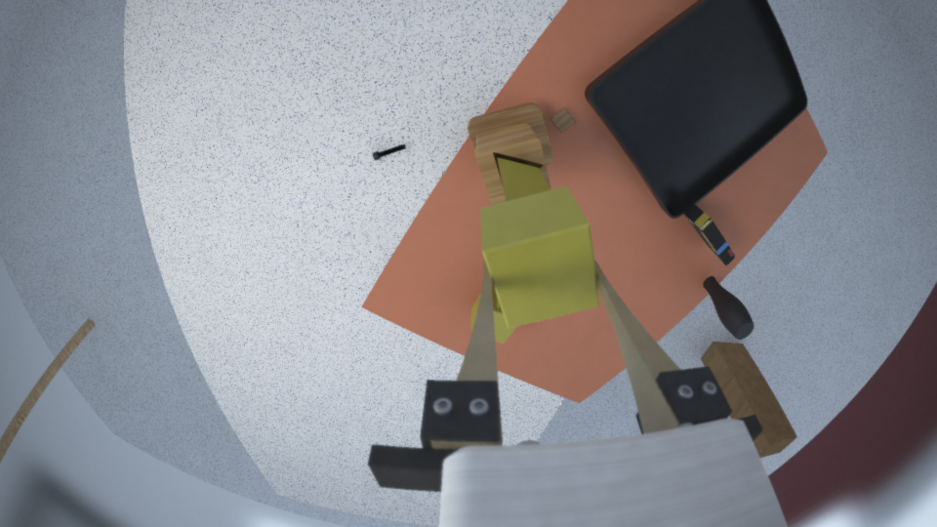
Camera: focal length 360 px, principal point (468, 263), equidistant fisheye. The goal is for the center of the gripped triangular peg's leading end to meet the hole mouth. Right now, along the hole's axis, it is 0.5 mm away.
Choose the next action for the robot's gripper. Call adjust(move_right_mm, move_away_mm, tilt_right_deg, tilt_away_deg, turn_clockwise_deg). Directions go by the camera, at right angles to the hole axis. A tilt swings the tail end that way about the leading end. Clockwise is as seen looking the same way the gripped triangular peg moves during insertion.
adjust(0.2, -0.7, 0, 0, 0)

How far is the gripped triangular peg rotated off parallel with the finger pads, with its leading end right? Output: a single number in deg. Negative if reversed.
0

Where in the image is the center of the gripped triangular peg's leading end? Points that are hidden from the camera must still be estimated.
(514, 173)

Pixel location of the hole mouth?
(514, 172)

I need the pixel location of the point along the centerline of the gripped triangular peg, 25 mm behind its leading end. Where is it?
(518, 186)

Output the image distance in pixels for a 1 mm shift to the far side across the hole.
1.4

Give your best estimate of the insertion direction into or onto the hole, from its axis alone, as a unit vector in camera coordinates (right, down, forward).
[0.02, -0.55, 0.84]

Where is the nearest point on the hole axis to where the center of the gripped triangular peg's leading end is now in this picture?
(514, 172)

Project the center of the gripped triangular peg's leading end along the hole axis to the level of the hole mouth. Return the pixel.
(514, 173)

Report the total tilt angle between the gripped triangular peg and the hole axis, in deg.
0
